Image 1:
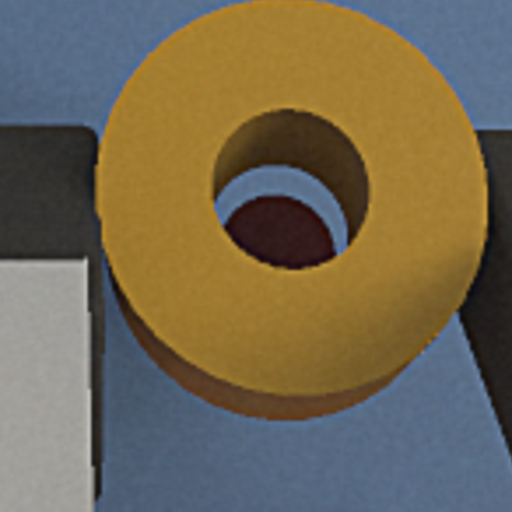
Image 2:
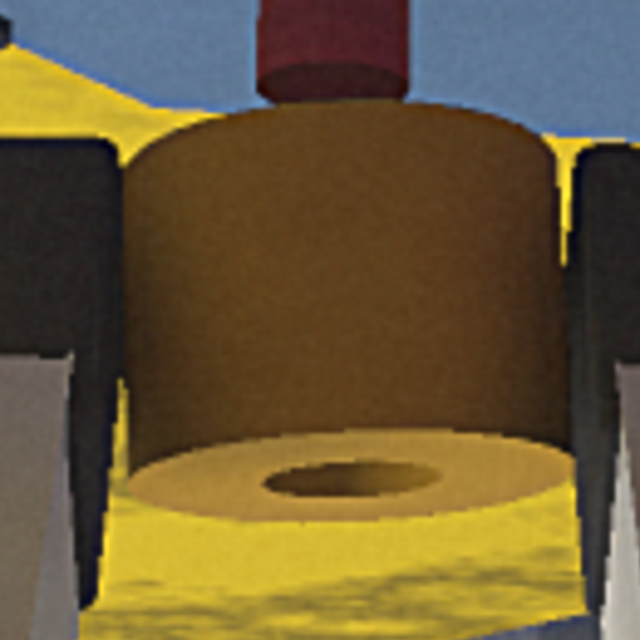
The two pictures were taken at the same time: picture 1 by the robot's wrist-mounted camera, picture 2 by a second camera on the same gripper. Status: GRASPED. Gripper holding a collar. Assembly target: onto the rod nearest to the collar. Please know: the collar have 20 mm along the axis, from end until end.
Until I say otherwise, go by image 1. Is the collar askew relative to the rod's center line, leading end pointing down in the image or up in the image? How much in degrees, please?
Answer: 1° down

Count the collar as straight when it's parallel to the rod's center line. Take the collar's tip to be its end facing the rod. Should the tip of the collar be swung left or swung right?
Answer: It should be swung left.

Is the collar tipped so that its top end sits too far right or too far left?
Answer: left

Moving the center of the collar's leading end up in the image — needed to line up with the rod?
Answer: No

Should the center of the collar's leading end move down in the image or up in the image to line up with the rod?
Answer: Down
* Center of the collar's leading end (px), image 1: [277, 236]
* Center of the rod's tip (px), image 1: [276, 255]
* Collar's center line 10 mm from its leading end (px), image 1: [283, 213]
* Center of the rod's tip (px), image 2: [332, 88]
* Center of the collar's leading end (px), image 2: [338, 171]
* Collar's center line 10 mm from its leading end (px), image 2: [345, 327]
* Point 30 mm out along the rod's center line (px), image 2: [325, 563]
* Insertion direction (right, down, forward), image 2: [0.01, -0.97, 0.25]
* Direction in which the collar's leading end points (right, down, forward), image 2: [-0.04, -0.97, 0.23]
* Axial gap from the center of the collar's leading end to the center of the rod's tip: 5.2 mm
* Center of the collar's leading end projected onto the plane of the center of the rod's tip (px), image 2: [340, 92]
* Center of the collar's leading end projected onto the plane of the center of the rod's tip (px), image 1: [270, 246]
